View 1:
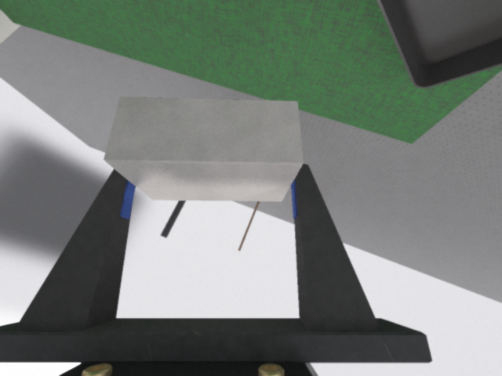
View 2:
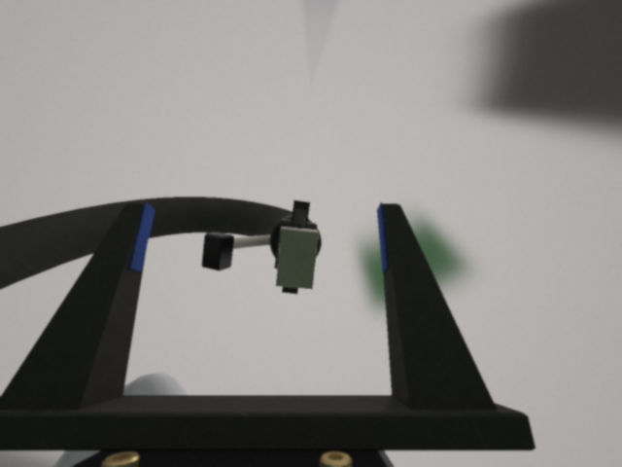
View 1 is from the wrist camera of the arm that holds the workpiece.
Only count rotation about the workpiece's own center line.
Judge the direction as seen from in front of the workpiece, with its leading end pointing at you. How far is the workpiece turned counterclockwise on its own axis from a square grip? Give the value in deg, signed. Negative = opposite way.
+2
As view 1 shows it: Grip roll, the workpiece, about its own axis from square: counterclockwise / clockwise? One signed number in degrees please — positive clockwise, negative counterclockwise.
+2
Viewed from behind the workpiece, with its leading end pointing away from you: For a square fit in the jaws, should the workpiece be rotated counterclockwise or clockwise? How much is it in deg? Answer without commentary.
2° counterclockwise
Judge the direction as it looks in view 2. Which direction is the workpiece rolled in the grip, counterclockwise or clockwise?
Counterclockwise
